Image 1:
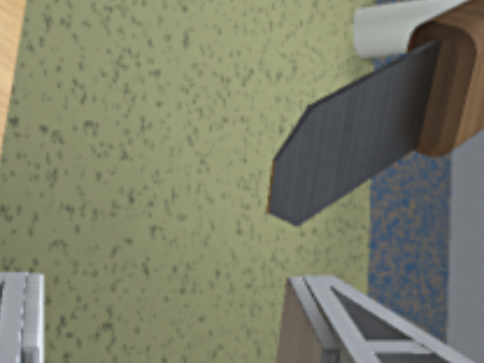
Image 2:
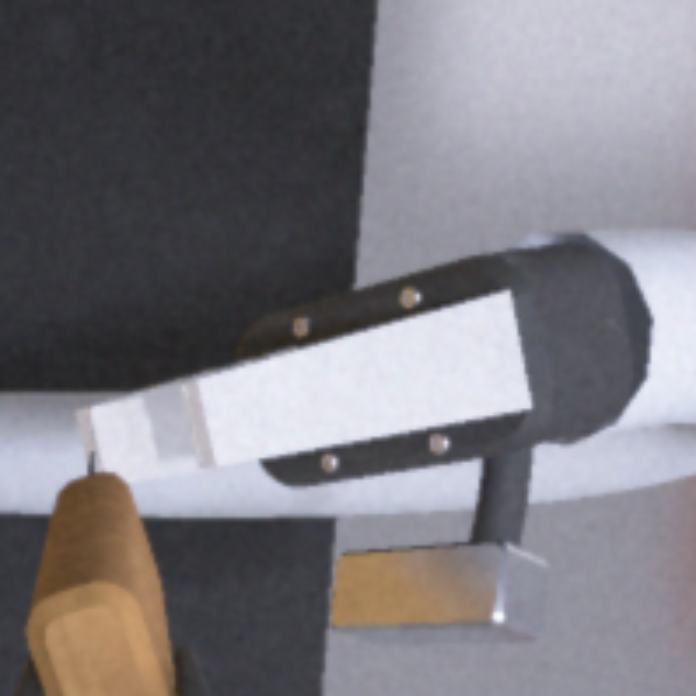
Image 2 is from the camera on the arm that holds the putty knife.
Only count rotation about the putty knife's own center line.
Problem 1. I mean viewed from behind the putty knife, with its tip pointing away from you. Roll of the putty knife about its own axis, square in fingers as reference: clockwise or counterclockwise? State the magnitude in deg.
counterclockwise, 17.9°

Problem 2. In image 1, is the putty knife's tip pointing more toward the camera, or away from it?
toward
